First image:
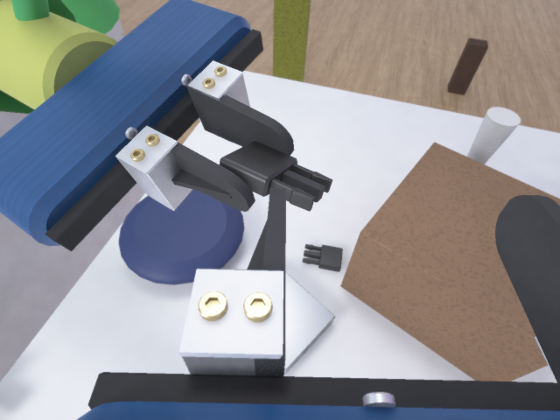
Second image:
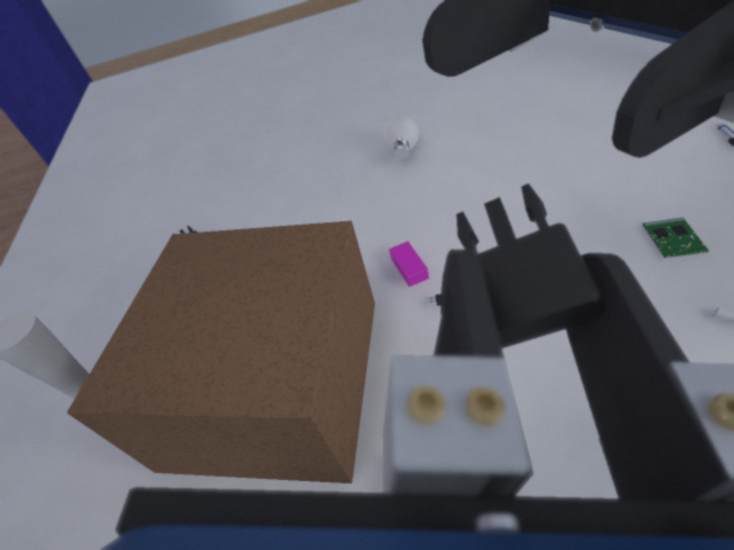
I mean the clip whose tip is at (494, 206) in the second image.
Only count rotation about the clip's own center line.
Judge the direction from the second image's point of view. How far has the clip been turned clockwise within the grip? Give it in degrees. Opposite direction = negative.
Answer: -31
